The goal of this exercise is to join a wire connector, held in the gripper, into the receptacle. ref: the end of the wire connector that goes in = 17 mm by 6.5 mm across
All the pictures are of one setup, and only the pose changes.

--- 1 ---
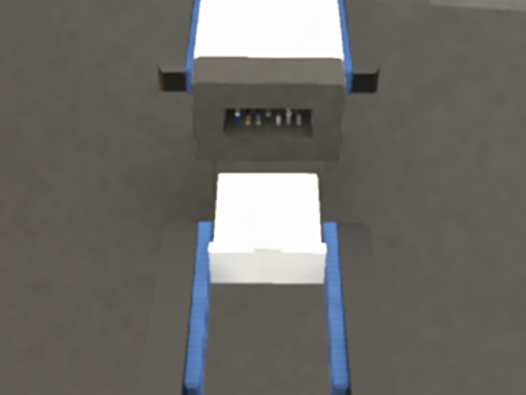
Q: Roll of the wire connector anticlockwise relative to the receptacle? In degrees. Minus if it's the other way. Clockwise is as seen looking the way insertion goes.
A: 0
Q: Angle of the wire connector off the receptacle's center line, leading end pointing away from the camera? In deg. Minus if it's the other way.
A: 0
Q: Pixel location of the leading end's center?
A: (267, 187)
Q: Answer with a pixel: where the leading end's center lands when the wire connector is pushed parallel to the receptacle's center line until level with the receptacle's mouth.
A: (268, 123)
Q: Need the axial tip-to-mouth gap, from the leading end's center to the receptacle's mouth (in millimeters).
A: 20

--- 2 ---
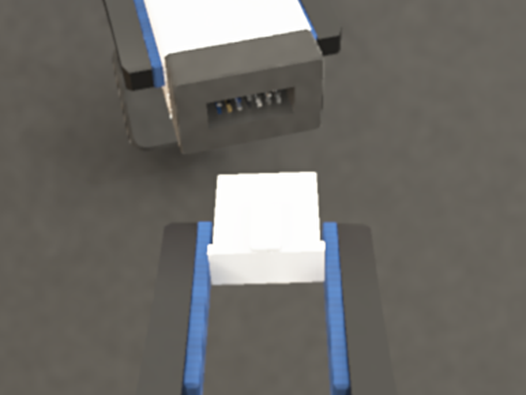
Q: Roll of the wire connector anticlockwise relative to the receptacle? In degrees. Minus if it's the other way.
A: 1
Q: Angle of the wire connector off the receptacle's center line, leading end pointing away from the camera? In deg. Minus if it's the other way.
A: 12
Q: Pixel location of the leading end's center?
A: (267, 187)
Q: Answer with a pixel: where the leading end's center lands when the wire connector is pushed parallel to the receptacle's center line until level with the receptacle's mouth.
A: (239, 108)
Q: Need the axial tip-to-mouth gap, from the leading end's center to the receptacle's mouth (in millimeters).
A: 22

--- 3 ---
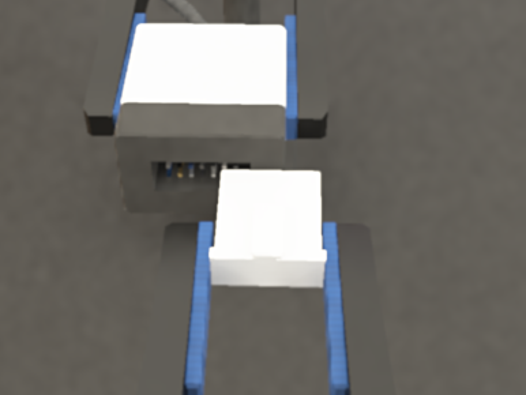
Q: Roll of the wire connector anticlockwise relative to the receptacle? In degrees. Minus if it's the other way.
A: 0
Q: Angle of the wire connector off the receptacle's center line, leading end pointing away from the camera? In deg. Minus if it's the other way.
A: -4
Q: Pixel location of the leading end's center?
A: (270, 182)
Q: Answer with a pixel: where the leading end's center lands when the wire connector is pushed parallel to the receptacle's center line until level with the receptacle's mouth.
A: (270, 181)
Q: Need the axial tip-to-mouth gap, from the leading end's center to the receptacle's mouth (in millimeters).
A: 0

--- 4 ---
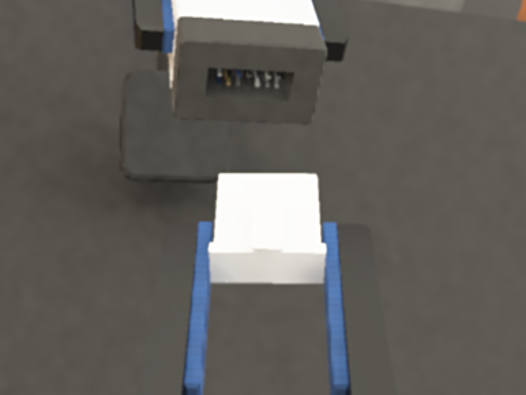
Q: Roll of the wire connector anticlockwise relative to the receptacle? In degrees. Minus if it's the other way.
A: 8
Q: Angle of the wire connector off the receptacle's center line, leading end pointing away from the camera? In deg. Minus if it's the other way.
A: 2
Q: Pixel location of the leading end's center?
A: (267, 187)
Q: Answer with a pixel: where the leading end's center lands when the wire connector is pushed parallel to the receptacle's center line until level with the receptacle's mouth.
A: (248, 91)
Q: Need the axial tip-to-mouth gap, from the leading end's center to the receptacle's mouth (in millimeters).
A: 30

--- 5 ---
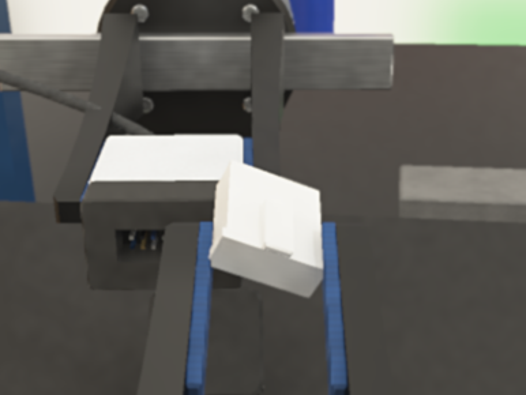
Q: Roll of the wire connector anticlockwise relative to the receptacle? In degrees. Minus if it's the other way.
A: -24
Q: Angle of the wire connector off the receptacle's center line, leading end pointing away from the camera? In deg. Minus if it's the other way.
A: -17
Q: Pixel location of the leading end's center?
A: (267, 187)
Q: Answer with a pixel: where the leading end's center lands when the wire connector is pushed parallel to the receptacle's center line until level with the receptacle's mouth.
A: (267, 183)
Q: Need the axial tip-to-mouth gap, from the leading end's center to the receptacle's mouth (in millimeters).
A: 2

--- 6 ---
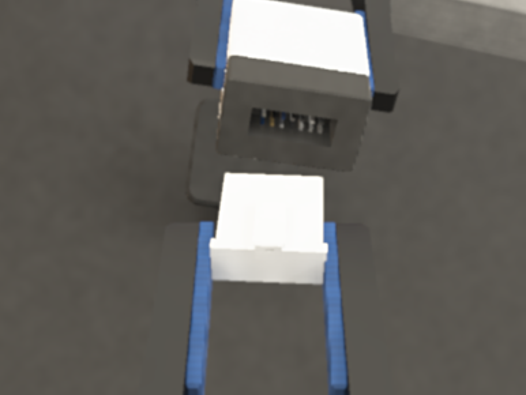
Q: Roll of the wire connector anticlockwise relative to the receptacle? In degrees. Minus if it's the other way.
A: 8
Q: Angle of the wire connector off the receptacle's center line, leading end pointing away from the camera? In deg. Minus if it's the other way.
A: 1
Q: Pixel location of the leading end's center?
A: (273, 189)
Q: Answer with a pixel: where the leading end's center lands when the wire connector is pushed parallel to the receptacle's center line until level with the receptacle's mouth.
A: (275, 111)
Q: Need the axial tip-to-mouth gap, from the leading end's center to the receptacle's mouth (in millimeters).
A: 25

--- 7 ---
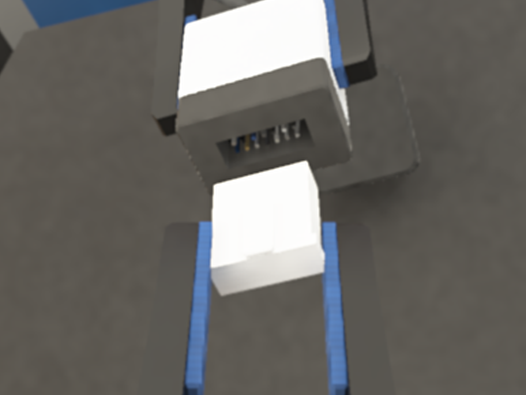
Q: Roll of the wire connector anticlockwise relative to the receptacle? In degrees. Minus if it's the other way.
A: 0
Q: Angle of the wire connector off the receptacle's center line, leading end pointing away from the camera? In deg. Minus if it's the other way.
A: 0
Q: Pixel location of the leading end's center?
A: (266, 185)
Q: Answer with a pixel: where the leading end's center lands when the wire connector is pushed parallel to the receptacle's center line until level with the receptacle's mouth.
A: (265, 144)
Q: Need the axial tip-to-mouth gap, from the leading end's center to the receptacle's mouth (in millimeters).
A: 11

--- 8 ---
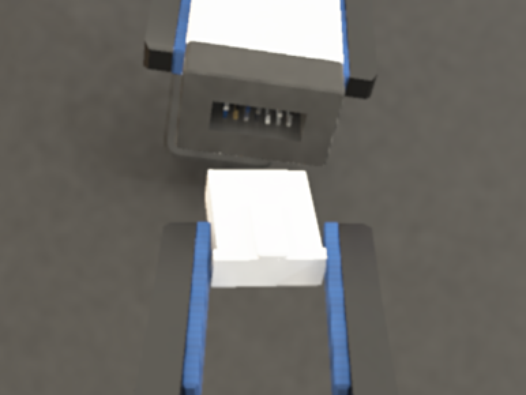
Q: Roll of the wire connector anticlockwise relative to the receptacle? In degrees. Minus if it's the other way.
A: 1
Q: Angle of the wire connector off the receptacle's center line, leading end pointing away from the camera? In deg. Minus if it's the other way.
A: -1
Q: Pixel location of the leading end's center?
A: (254, 182)
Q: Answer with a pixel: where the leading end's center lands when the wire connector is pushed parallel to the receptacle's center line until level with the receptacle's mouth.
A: (256, 133)
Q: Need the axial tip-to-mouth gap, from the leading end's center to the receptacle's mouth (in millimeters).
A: 13
